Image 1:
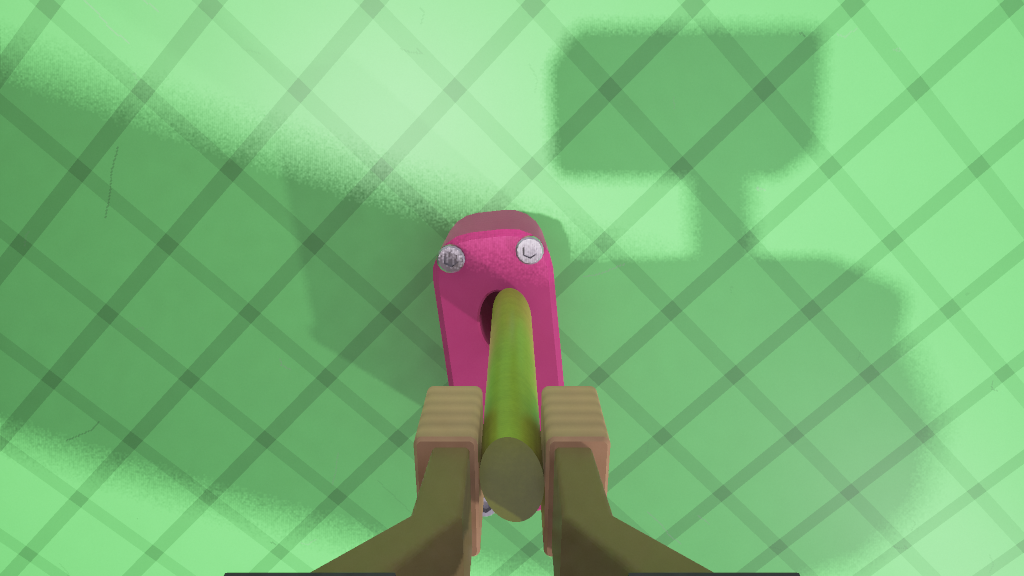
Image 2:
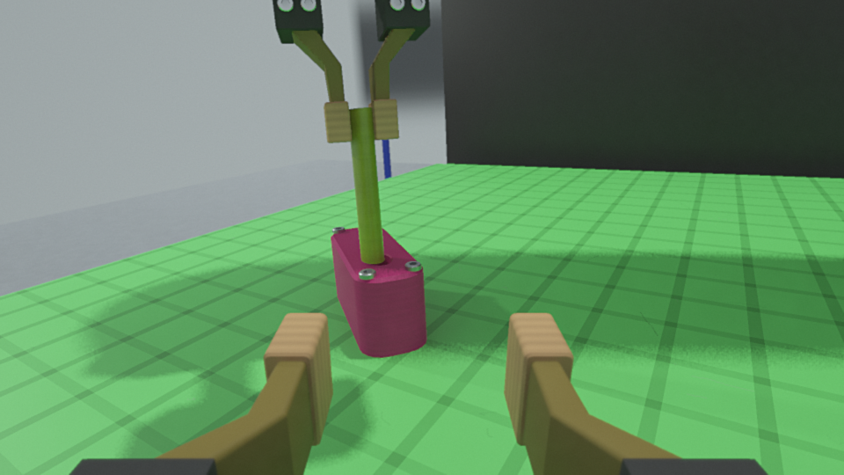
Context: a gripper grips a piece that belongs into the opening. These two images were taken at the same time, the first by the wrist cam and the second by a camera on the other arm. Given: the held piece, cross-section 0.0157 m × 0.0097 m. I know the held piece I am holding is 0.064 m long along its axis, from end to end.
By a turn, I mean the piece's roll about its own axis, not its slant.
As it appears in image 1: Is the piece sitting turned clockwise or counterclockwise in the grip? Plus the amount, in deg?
8° counterclockwise
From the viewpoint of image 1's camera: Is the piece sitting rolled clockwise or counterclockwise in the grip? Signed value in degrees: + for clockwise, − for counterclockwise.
-8
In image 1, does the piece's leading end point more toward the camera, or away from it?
Away
